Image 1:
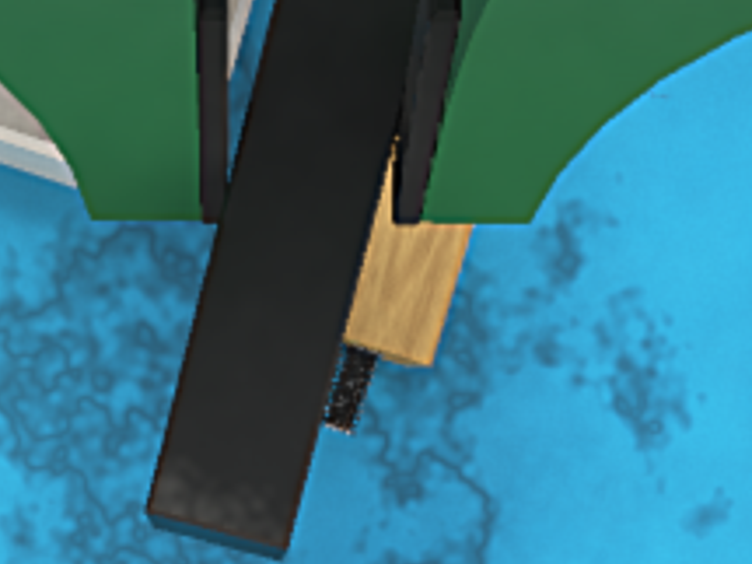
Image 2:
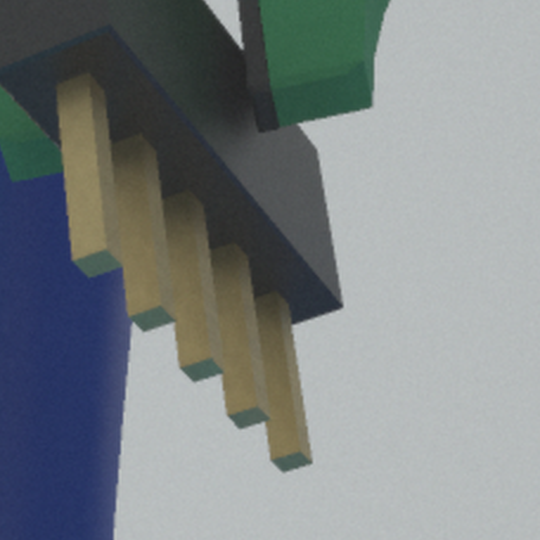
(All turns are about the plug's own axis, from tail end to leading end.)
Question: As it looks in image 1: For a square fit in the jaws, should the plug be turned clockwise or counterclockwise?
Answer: counterclockwise

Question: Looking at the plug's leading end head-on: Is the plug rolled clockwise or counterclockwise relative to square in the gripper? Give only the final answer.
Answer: counterclockwise
